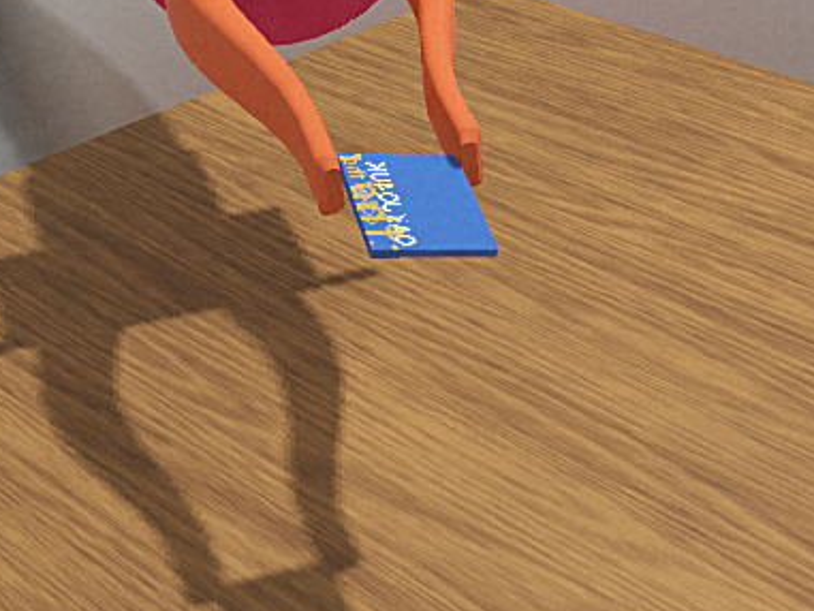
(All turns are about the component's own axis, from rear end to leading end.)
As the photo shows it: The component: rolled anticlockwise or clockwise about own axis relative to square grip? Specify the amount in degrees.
clockwise, 13°
